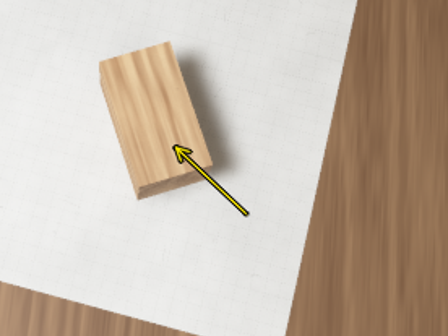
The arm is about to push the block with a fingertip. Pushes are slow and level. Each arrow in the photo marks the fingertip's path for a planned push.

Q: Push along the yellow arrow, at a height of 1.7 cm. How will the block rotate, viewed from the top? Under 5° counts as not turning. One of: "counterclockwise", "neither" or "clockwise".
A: neither
